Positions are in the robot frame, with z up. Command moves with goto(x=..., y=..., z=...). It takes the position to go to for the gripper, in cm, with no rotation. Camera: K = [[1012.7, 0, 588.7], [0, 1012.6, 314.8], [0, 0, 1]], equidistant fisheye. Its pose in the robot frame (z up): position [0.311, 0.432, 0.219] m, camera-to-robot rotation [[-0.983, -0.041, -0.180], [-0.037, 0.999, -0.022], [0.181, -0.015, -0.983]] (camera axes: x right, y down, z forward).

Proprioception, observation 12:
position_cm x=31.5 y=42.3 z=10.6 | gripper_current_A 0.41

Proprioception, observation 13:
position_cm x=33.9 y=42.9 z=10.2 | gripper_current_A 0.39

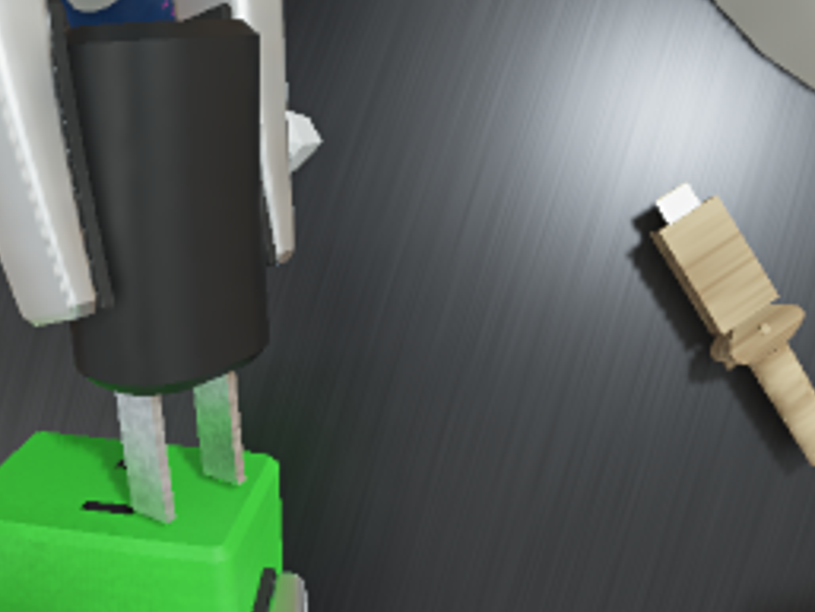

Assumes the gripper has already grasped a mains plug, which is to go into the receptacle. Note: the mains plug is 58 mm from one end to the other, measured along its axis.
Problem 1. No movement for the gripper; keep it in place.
goto(x=33.9, y=42.9, z=10.2)
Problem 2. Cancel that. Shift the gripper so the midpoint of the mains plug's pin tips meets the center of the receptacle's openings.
goto(x=34.9, y=42.9, z=9.6)
